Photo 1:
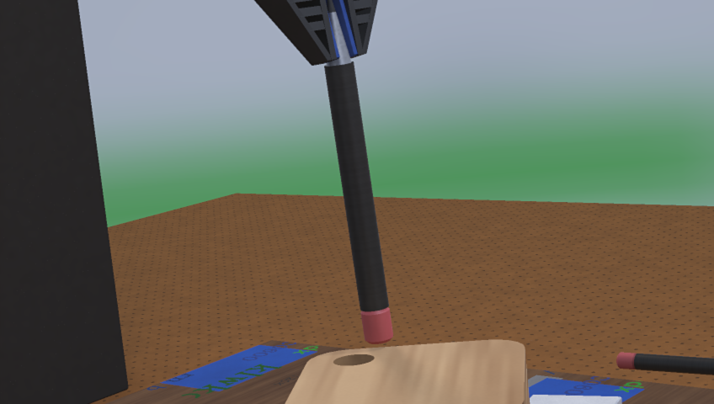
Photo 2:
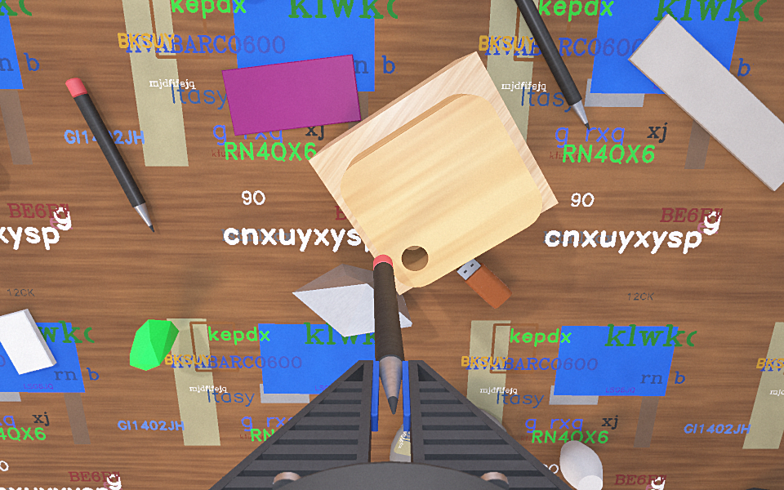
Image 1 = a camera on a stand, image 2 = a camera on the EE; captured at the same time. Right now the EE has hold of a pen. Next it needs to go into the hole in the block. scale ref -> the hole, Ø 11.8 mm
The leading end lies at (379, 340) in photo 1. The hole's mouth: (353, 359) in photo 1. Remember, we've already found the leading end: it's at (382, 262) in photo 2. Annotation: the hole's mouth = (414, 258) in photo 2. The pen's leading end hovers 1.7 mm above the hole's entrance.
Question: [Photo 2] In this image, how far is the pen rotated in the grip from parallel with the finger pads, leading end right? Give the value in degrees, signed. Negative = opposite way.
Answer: -2
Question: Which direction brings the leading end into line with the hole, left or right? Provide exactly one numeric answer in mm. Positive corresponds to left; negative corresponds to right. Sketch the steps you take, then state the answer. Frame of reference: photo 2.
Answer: Leading end at (382, 262), hole at (414, 258)
Gap along the axis ≈ 1.7 mm
Pushed straight in, it lands at (382, 261)
Its miss has a component of 32.2 px left
Scale that way ≈ 2.3 px/mm
Offset = 32.2 / 2.3 = 14.0 mm
So: -14.0
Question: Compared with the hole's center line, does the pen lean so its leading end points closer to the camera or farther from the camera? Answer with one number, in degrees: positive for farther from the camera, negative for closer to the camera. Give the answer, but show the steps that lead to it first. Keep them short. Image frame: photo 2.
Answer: If it were straight, the pen would be seen about 20° from end-on
It's seen about 21° from end-on
Its rear end leans 21 - 20 = 1° farther from the camera, so its leading end points closer to the camera
So: -1
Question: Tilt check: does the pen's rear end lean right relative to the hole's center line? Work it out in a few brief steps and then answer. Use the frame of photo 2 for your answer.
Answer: Leading end at (382, 262)
50 mm back along its center line: (386, 316)
If it were straight, that would be at (380, 313)
The difference has a component of 6.0 px right
At about 2.98 px/mm, that's 6.0 / 2.98 = 2.0 mm
Its rear end leans asin(2.0 / 50) = 2° that way, so its leading end points left
So: yes
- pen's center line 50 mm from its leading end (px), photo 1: (354, 172)
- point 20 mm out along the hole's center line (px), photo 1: (346, 291)
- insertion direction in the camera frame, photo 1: [0.10, 0.98, 0.16]
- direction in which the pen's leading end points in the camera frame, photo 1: [0.14, 0.97, 0.18]
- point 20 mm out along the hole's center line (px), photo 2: (417, 275)
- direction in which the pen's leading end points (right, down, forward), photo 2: [-0.04, -0.32, 0.95]
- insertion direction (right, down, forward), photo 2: [0.00, -0.30, 0.96]
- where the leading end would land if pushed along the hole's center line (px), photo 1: (380, 346)
